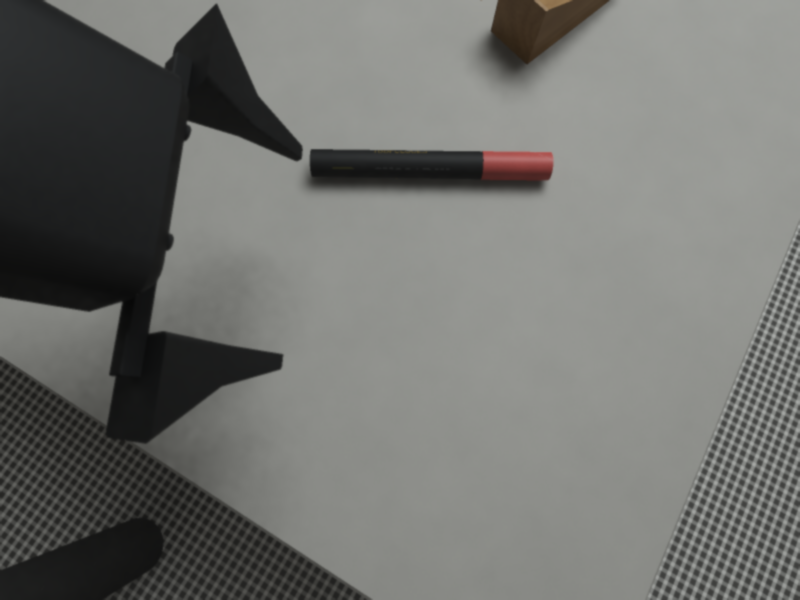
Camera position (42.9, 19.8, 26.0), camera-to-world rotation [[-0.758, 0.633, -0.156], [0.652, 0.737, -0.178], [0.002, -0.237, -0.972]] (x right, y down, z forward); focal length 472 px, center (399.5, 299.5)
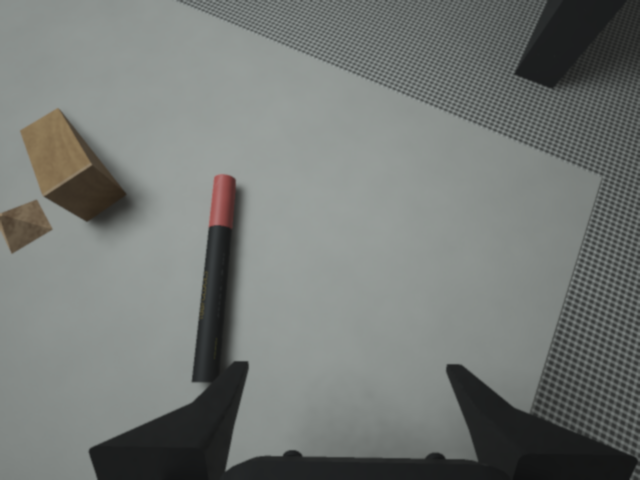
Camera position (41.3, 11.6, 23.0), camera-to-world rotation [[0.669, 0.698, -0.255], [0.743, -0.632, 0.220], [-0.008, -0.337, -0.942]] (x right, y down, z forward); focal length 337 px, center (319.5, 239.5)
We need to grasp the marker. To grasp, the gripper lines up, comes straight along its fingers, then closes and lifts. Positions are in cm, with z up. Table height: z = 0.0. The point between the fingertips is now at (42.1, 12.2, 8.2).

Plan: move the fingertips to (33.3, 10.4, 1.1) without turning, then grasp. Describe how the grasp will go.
It's held firmly, and lifts cleanly.

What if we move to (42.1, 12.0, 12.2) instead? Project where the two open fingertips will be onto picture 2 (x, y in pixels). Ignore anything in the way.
(216, 370) and (487, 374)

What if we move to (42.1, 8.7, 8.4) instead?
(177, 428) and (387, 432)

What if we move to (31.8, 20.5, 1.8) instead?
(269, 168) and (381, 169)

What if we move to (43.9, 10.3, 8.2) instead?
(238, 435) and (448, 439)
